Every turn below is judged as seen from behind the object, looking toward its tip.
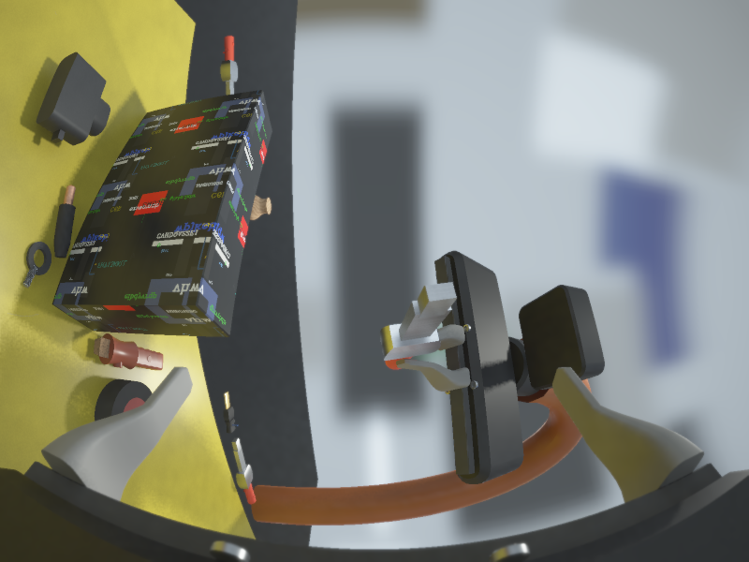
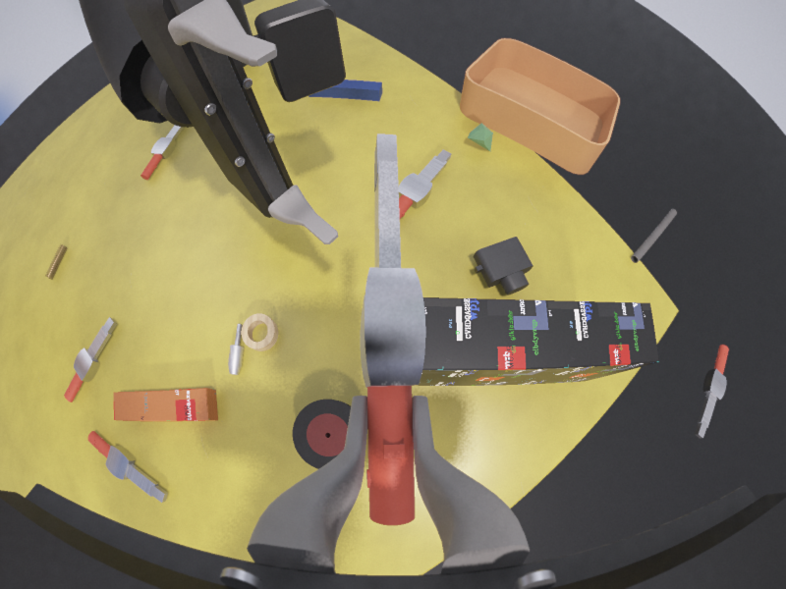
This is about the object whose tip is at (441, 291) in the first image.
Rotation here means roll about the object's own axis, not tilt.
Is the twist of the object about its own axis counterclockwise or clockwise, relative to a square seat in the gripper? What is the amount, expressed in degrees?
7.1 degrees clockwise
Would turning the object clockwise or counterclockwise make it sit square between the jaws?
counterclockwise
